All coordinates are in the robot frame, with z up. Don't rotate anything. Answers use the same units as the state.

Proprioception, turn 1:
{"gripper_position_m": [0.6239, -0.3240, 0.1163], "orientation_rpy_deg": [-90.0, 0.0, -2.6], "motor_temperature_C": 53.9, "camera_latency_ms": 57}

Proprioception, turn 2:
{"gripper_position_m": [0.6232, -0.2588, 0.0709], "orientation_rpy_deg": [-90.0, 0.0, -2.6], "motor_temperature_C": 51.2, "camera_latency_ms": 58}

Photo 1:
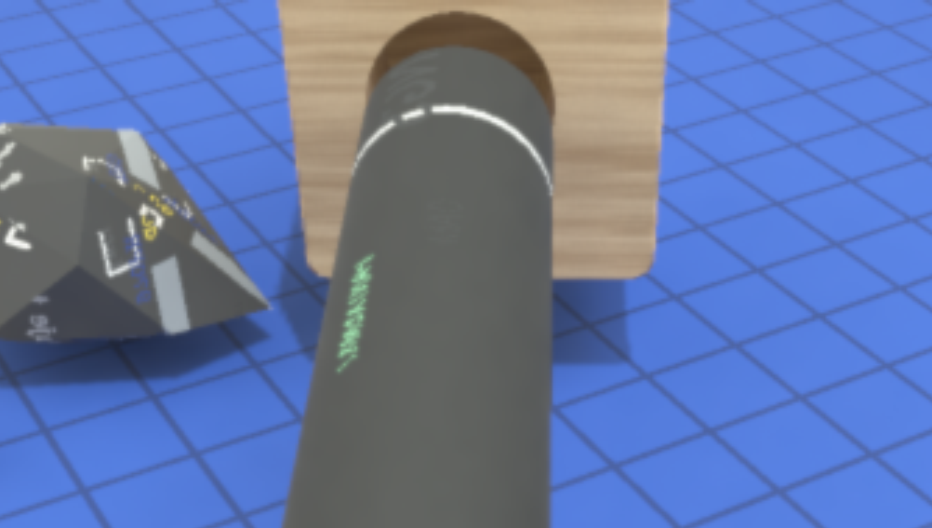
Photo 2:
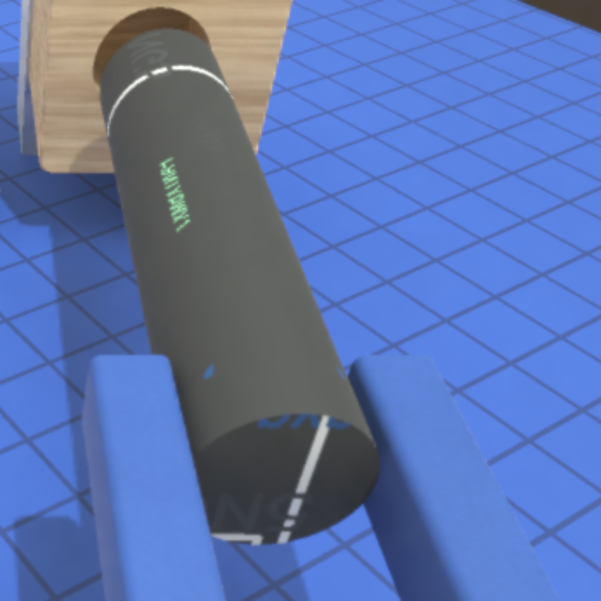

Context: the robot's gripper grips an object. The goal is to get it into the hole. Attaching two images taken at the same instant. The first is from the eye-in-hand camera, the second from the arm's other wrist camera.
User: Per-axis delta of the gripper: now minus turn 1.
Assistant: [-0.0007, 0.0652, -0.0454]
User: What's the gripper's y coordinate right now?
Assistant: -0.2588
